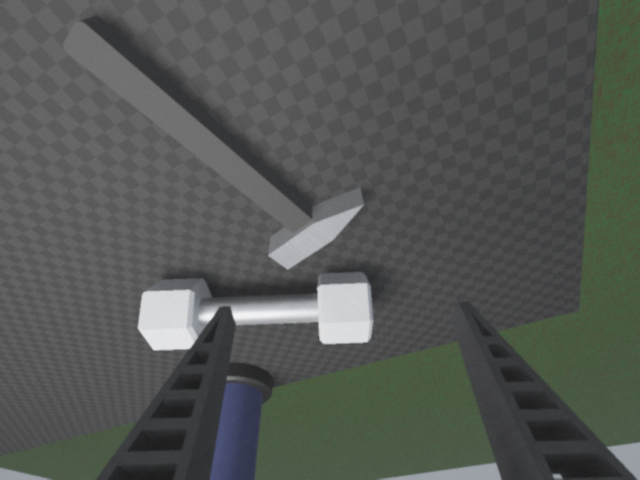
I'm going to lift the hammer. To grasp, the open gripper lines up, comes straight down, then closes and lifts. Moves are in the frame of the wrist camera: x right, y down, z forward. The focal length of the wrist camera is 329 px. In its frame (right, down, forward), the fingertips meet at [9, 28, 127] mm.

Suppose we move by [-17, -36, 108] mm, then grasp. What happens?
It's held firmly, and lifts cleanly.

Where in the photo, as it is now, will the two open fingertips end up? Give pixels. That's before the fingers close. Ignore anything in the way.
[249, 230] and [369, 228]

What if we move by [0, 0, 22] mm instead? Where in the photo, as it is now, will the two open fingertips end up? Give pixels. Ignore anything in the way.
[246, 304] and [434, 300]

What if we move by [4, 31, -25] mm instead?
[223, 434] and [498, 427]

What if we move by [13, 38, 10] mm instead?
[272, 401] and [475, 397]

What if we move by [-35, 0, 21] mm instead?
[167, 304] and [357, 300]

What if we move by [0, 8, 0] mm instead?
[233, 335] and [453, 331]

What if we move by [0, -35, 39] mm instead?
[253, 226] and [422, 223]

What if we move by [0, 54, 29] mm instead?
[249, 416] and [429, 411]
